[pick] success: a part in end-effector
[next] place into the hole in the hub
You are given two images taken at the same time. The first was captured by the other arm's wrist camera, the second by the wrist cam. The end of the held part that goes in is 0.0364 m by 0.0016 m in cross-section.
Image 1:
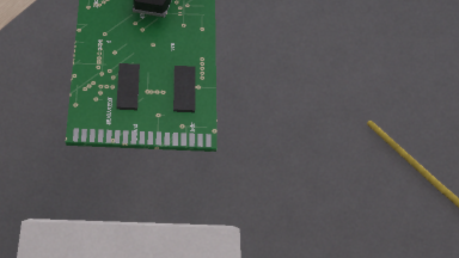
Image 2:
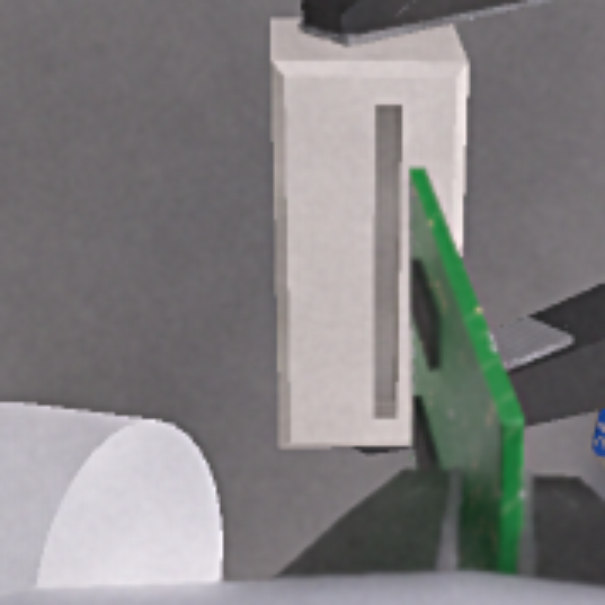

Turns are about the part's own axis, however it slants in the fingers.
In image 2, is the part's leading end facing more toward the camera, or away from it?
Away

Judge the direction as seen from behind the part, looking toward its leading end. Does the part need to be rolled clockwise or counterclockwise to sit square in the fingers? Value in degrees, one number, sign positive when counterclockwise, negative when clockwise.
-1
